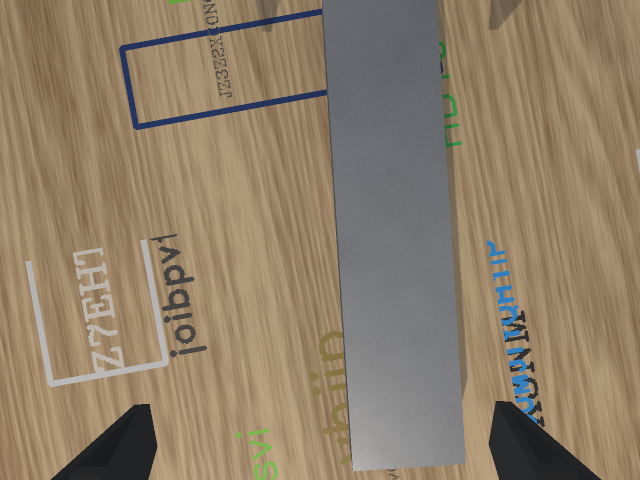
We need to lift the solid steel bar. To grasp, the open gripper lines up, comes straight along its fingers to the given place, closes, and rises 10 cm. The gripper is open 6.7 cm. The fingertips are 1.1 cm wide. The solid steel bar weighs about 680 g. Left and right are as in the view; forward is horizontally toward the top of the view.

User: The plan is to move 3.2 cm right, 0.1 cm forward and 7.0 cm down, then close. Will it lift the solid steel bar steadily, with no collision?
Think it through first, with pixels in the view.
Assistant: Open fingertips: (316, 347) and (520, 345)
Their height above the table: 0.7 cm
Way in: clear.
The fingers overlap it by 1.3 cm from their tips.
Width at the pads: 3.6 cm
Once gripped, the pads press on it about 5° from head-on.
Weight: about 680 g
Center of mass: (390, 231)
That's more twist than the pads can resist.
Answer: No.

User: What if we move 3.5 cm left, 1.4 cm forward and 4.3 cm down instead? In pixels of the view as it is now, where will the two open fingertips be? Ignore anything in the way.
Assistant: (78, 321) and (318, 319)

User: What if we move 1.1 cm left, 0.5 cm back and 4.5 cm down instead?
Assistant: (163, 389) and (401, 387)

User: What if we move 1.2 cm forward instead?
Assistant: (153, 366) and (492, 363)
